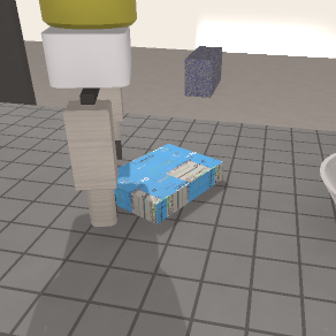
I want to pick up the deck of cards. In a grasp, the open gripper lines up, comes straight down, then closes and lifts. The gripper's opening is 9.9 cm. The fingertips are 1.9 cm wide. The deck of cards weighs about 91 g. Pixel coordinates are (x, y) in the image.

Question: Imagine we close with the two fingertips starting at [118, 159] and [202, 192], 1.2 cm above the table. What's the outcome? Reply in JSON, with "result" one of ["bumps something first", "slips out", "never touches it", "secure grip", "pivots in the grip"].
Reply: {"result": "secure grip"}
